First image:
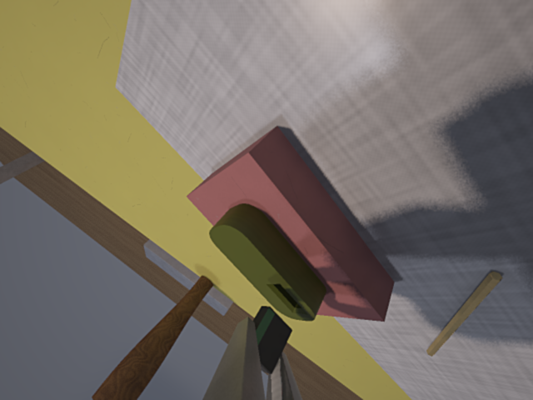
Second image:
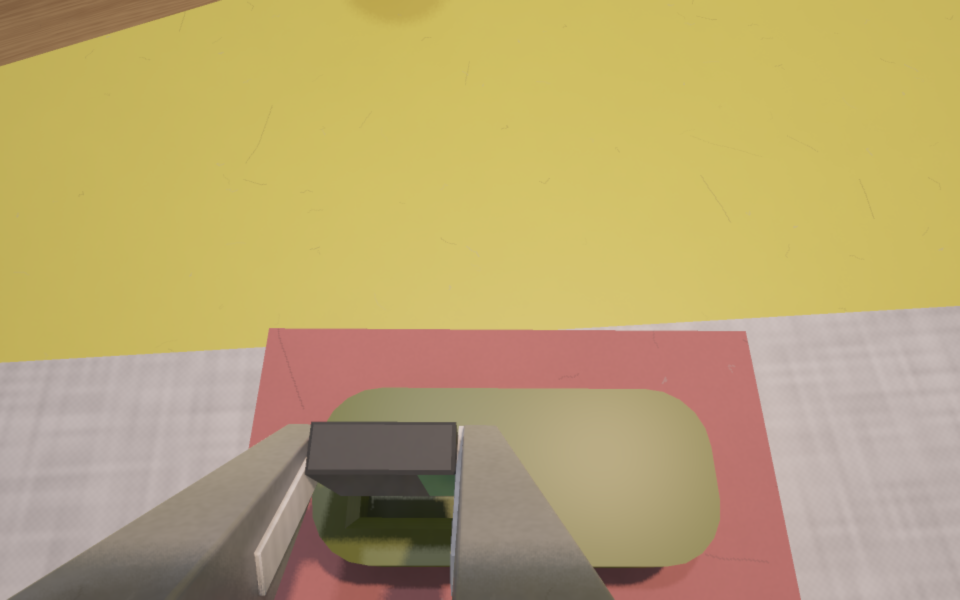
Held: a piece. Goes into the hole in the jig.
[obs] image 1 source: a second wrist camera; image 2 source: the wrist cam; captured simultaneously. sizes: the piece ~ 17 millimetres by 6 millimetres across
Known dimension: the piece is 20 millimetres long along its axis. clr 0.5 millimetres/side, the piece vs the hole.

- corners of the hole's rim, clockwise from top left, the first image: (270, 286), (280, 286), (303, 311), (293, 310)
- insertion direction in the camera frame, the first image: [0.51, -0.61, 0.61]
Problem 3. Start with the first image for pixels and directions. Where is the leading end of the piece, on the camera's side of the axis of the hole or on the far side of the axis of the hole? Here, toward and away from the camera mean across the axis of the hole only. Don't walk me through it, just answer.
far side
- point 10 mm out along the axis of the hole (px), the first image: (276, 317)
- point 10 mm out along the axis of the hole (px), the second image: (409, 484)
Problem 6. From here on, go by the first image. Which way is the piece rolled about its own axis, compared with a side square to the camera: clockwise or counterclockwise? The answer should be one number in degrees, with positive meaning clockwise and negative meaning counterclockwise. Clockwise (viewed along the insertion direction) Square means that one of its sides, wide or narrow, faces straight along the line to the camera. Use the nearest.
36
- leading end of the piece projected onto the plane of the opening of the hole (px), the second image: (408, 483)
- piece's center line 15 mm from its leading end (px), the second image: (387, 455)
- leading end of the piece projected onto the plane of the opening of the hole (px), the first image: (286, 300)
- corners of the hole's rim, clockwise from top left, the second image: (361, 470), (472, 471), (472, 517), (357, 516)
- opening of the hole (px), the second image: (416, 493)
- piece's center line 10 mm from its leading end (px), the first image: (266, 337)
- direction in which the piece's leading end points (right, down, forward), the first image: [0.50, -0.62, 0.60]
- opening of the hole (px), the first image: (286, 299)
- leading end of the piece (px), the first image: (277, 317)
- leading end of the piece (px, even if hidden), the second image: (402, 475)
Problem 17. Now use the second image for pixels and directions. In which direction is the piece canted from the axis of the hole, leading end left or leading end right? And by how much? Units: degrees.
0°
